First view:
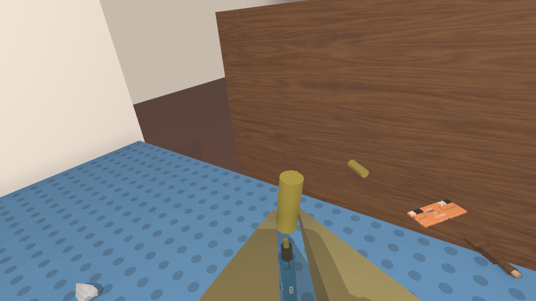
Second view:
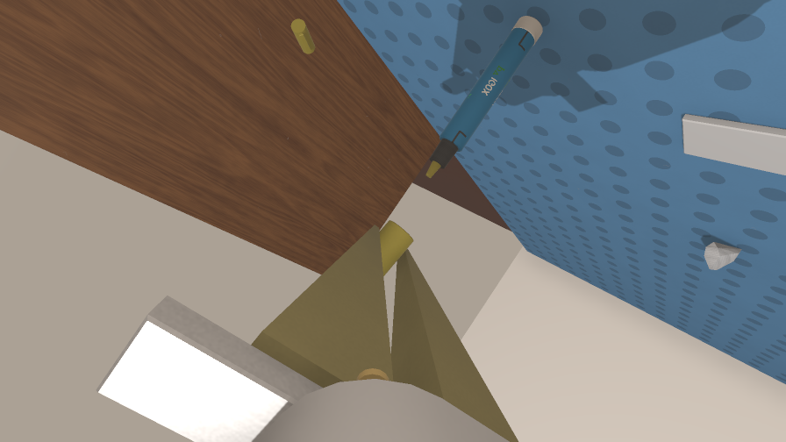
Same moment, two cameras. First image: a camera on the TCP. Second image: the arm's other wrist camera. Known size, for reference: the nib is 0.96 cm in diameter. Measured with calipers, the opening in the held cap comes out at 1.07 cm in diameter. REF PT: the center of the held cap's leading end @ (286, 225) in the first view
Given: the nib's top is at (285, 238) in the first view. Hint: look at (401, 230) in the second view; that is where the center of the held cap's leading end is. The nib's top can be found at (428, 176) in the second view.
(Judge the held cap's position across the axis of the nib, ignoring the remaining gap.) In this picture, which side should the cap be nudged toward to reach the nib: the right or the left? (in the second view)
It should be nudged toward the left.
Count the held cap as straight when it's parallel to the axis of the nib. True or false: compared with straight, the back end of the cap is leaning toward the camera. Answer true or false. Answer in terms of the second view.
true
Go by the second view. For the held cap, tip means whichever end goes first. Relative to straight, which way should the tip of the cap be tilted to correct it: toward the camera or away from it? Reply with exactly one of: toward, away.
toward
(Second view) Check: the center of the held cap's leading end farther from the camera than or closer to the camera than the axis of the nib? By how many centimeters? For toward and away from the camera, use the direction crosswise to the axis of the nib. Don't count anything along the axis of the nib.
closer, 1.80 cm
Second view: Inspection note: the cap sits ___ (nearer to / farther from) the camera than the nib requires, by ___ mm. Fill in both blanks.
Nearer to, 18.0 mm
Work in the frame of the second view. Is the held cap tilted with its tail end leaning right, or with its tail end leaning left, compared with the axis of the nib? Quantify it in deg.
left, 6°
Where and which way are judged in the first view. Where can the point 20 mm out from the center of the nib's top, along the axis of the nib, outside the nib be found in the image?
(284, 218)
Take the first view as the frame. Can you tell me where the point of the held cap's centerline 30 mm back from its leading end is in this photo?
(290, 189)
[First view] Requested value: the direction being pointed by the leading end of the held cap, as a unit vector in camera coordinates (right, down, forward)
[-0.05, 0.86, 0.50]
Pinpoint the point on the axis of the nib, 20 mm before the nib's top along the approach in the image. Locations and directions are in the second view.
(404, 210)
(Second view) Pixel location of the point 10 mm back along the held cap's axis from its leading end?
(386, 248)
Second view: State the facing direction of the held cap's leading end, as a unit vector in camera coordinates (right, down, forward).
[0.65, -0.75, 0.14]
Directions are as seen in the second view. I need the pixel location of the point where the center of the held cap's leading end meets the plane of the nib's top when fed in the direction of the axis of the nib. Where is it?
(439, 174)
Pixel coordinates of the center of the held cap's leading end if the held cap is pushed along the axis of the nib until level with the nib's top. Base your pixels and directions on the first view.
(288, 258)
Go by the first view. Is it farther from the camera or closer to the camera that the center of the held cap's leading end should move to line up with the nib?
farther
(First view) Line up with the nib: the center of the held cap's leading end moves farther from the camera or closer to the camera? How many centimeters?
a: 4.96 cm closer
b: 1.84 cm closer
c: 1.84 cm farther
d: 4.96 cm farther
c
